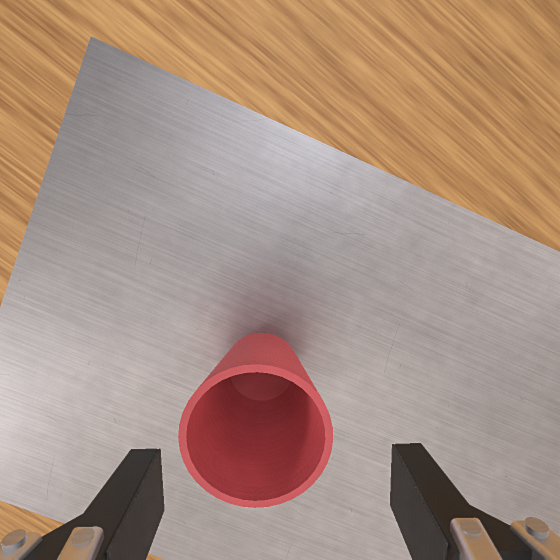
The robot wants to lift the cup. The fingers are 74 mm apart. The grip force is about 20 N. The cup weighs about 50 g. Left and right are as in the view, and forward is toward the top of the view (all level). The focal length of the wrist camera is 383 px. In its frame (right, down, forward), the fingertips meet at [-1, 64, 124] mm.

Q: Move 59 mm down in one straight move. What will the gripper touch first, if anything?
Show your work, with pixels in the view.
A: Path of the gripper's tip: [277, 477] to [276, 395]
Height above the table: 124 mm to 65 mm
After 44 mm, a finger hits the cup at [189, 401].
Answer: The cup

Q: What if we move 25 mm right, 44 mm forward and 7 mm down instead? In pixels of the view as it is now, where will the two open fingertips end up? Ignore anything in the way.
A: [240, 340] and [466, 336]

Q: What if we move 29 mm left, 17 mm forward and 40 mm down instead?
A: [118, 380] and [295, 377]
